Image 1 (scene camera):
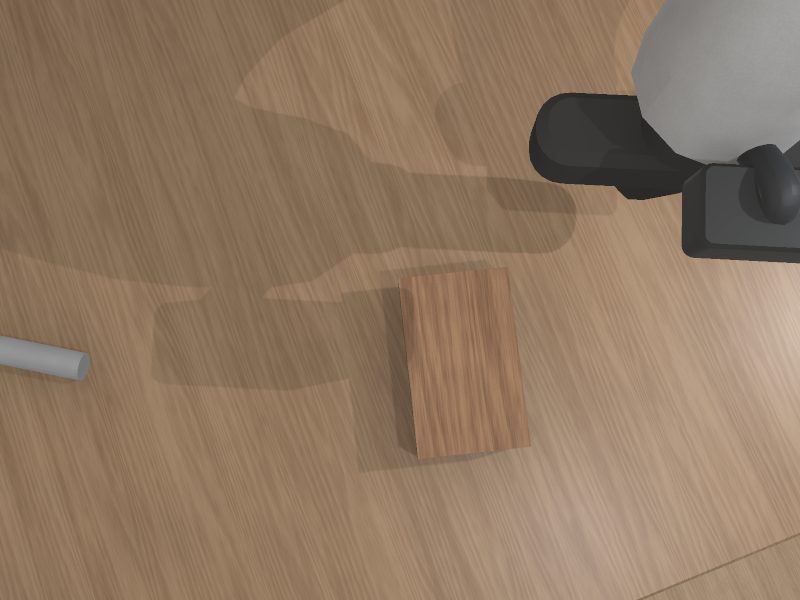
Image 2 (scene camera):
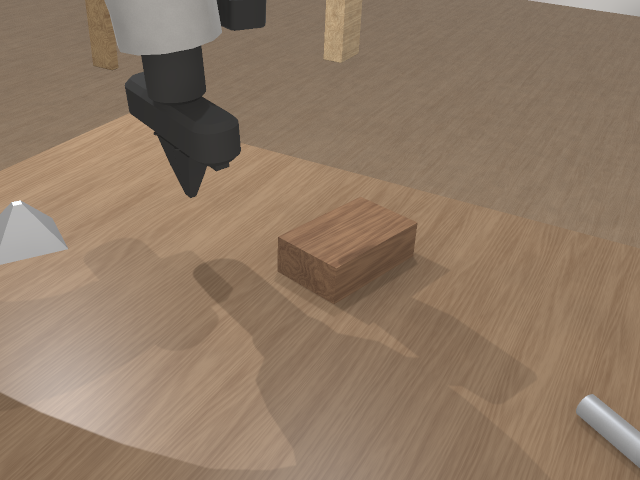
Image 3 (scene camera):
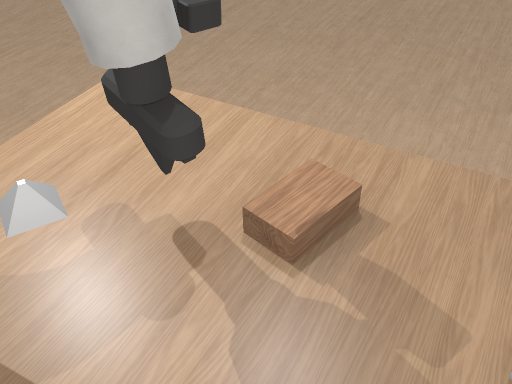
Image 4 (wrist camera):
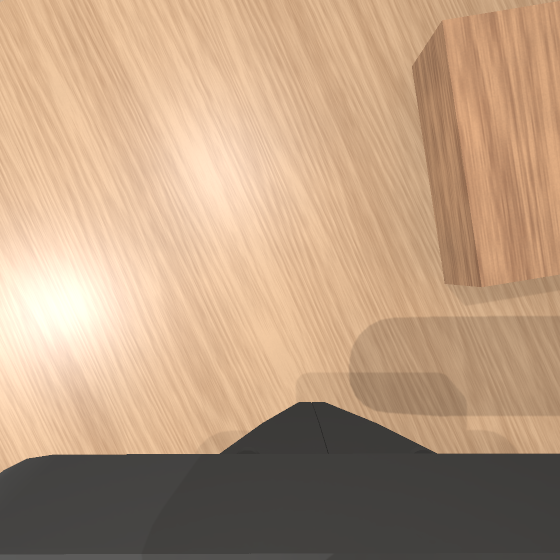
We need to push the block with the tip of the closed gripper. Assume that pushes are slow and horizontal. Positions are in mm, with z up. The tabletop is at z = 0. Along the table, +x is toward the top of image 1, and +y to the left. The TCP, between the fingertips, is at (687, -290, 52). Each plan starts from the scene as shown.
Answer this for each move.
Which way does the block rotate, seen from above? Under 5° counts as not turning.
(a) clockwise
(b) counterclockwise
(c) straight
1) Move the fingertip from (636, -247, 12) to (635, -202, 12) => b
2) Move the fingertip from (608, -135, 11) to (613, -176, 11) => a
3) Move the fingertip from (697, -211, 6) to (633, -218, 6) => a
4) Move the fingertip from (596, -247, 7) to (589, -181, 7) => a
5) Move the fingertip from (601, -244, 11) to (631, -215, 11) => b
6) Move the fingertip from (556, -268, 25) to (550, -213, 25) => a
